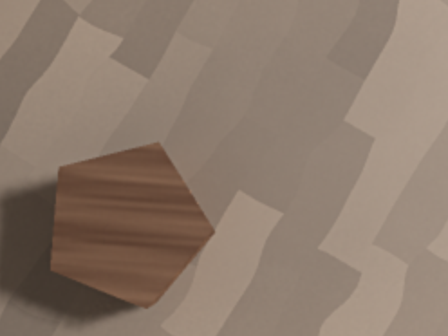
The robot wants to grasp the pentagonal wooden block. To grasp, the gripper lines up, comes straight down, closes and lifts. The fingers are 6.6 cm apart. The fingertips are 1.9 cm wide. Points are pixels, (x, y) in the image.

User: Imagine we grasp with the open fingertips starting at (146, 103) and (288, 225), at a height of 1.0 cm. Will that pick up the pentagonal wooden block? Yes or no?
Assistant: No
